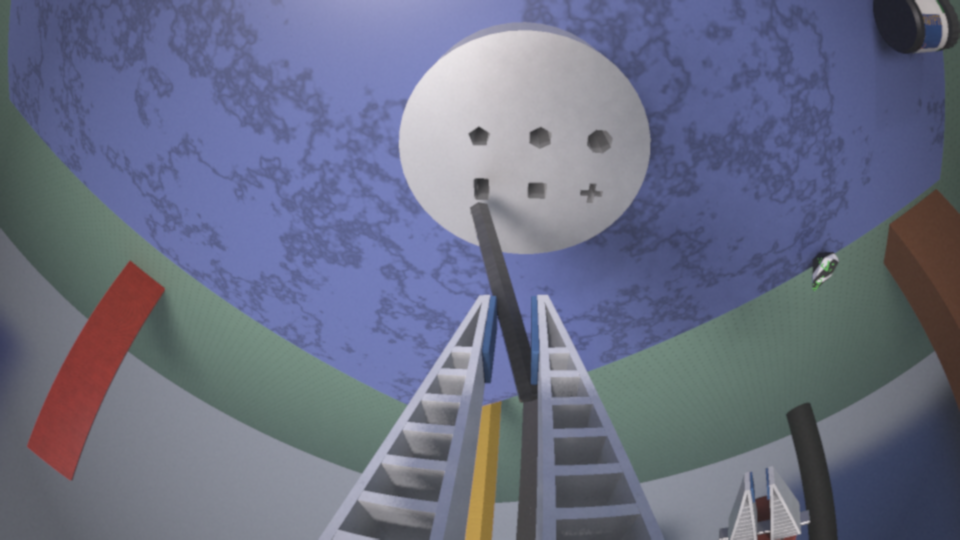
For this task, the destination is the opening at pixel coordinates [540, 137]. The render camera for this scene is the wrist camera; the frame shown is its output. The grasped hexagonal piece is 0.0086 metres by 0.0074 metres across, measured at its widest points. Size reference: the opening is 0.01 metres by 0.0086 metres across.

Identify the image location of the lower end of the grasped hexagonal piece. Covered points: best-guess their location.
[478, 208]
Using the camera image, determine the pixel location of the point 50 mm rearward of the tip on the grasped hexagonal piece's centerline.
[508, 314]
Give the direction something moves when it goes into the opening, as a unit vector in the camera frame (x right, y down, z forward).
[0.08, -0.72, 0.69]
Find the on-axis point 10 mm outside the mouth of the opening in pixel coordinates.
[541, 148]
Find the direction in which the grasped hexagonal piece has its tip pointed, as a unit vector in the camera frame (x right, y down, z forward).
[-0.20, -0.82, 0.53]
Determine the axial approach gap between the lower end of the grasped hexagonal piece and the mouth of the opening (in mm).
11.0 mm
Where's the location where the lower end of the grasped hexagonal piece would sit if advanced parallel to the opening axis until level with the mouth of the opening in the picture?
[480, 194]
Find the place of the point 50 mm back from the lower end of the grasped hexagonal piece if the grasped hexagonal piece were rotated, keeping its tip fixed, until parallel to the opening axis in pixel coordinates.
[465, 301]
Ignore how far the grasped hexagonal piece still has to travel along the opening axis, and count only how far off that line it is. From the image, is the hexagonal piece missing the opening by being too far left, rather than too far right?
Yes
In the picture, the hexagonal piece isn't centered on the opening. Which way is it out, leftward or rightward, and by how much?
Leftward, 23.8 mm
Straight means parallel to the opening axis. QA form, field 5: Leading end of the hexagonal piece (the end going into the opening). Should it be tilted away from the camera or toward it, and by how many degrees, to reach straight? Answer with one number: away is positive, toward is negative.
11.4°
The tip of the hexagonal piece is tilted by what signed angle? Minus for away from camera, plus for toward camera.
+11.4°
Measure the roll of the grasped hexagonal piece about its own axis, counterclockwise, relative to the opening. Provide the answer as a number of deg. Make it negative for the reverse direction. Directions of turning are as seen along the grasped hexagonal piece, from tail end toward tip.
3.2
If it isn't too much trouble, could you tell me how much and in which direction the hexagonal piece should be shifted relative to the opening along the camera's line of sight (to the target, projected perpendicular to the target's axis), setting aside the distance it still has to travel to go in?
28.0 mm toward the camera
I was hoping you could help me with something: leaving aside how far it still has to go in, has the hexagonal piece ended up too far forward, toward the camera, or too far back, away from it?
back
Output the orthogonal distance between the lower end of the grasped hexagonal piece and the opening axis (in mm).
36.8 mm
